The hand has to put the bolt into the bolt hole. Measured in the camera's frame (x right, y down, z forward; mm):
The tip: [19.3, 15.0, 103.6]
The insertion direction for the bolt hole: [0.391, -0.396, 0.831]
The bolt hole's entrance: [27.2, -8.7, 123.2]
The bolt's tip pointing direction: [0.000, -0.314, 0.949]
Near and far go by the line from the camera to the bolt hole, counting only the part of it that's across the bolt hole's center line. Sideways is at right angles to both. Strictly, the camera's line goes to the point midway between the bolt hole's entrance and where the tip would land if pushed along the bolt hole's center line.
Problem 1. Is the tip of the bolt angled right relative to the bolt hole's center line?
no
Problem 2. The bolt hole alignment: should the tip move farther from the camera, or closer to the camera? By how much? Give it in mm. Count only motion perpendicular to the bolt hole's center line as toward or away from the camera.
11.0 mm closer
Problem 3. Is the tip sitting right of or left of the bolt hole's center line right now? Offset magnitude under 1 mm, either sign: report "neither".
right
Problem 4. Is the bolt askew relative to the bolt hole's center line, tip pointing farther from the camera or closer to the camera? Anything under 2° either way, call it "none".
farther
